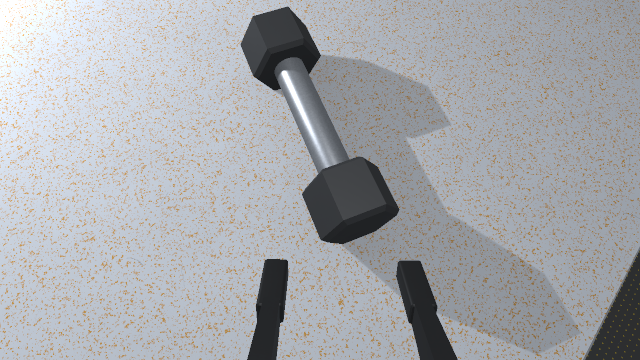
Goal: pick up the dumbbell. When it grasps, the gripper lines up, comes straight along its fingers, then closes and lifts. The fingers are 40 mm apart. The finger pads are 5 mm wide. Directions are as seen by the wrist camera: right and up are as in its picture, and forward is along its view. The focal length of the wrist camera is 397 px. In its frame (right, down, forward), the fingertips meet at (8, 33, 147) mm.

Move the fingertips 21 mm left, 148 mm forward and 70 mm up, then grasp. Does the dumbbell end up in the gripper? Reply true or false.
false

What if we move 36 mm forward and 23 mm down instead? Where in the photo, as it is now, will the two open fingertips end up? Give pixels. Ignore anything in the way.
(294, 301) and (381, 302)

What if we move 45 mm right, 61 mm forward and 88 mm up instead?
(384, 73) and (460, 74)

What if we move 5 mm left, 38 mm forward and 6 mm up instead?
(284, 237) and (370, 238)

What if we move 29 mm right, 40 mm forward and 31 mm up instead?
(357, 182) and (442, 183)

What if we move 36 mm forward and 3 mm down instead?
(294, 256) and (381, 257)

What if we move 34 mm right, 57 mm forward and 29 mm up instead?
(362, 186) and (440, 187)

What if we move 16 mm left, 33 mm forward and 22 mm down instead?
(259, 299) and (348, 300)
